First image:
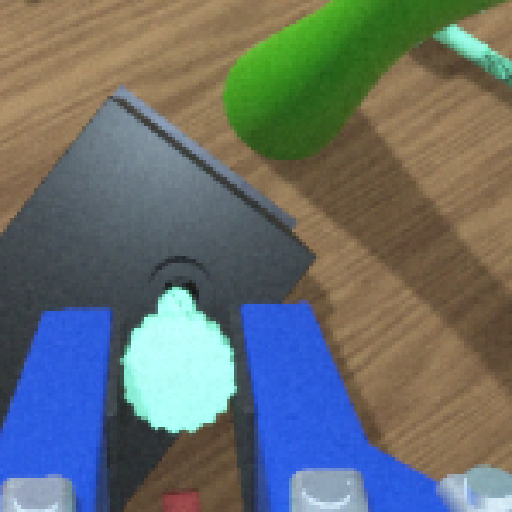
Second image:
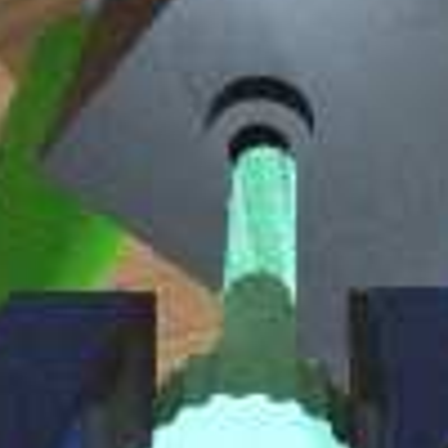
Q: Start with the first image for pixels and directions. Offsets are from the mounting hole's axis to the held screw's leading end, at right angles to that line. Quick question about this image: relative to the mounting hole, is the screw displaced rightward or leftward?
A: It's displaced leftward.
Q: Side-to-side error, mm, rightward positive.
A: -0.8 mm
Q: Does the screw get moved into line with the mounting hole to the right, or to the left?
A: right
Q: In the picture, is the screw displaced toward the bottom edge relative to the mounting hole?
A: Yes
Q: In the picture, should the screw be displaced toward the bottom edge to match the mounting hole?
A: No
